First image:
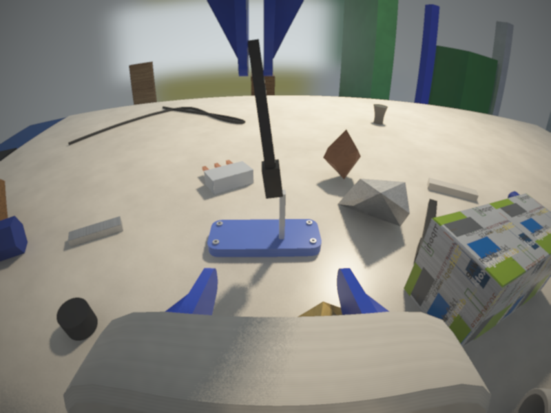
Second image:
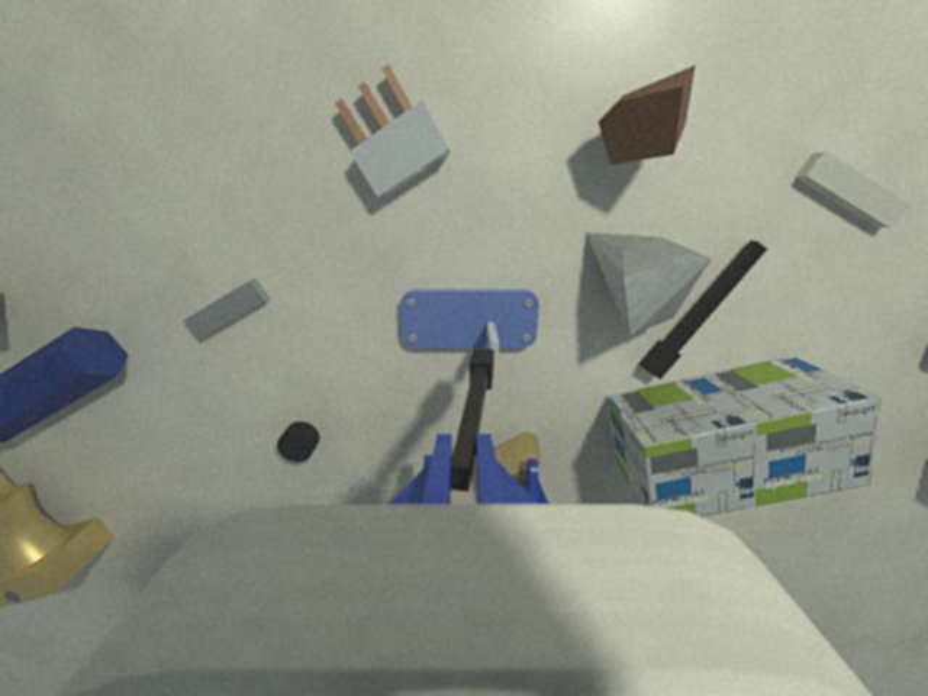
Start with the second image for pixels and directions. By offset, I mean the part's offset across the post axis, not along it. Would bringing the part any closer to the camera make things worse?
No
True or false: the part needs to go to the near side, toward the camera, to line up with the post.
True
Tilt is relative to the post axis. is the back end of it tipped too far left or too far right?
left
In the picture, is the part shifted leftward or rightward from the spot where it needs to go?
It's shifted leftward.
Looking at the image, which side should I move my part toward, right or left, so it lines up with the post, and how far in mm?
Right, 5.7 mm
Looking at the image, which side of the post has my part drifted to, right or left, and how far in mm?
Left, 5.7 mm
